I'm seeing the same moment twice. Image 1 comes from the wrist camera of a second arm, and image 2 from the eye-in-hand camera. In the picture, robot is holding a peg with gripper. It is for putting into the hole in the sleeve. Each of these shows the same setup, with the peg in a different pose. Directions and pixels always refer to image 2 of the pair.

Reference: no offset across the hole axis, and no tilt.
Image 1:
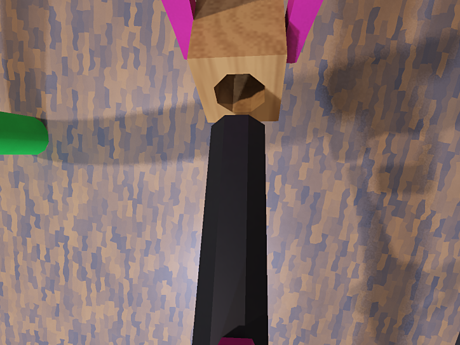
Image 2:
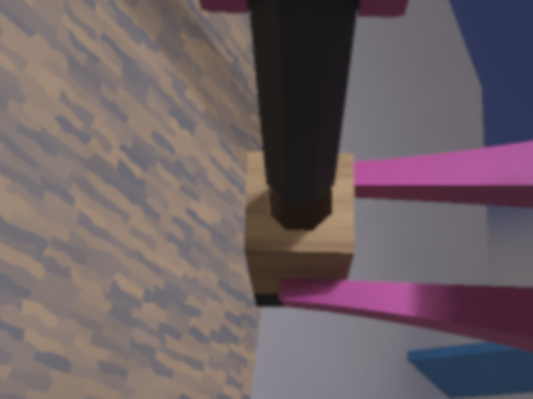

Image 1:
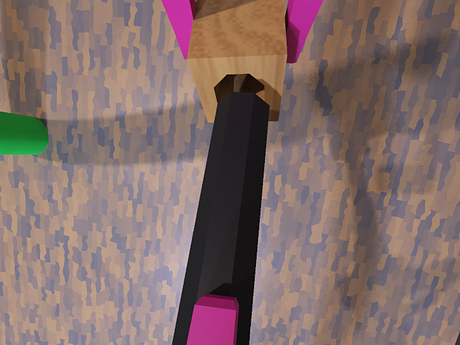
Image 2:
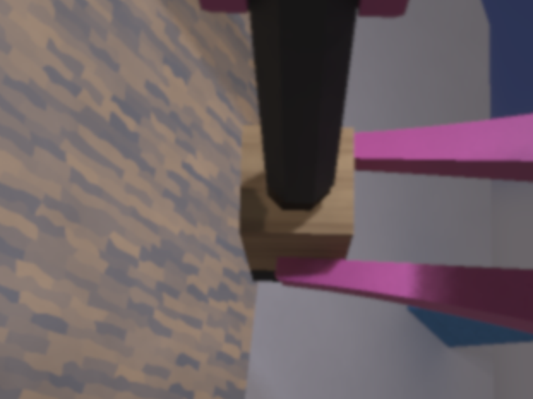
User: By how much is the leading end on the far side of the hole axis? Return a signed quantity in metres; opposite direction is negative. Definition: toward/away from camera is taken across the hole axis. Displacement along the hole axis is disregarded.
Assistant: -0.0015

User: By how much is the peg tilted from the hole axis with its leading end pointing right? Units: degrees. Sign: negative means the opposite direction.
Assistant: 0
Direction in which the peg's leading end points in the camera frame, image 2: [-0.02, 0.25, 0.97]

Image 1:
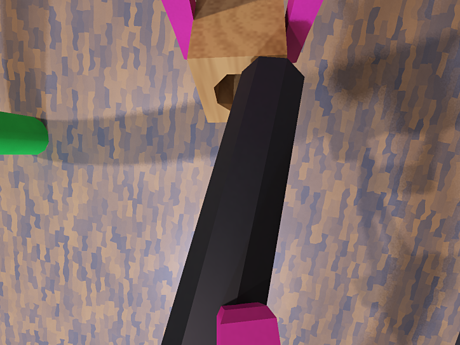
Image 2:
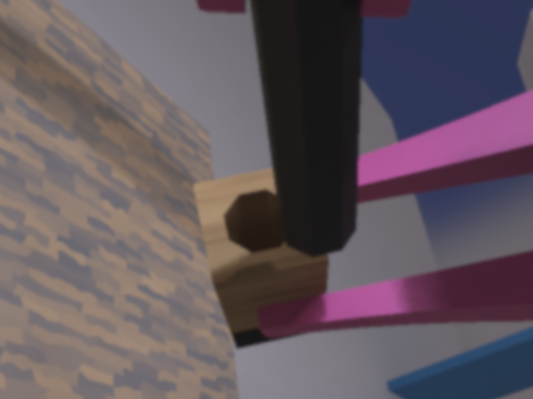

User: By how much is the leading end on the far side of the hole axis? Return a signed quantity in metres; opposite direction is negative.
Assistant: -0.0075

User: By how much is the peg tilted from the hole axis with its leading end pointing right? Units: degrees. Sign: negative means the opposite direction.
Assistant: 2
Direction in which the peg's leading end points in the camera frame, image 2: [0.05, 0.51, 0.86]

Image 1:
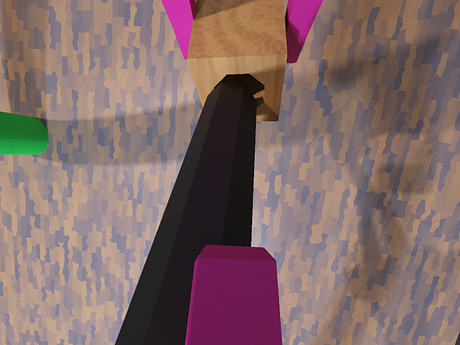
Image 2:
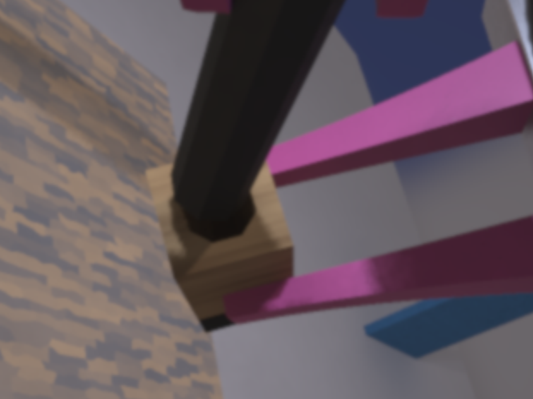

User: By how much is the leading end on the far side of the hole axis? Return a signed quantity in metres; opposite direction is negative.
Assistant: 0.0027

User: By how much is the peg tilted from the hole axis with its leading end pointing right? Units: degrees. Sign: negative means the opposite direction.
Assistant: -21
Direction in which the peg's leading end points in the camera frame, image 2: [-0.36, 0.35, 0.86]
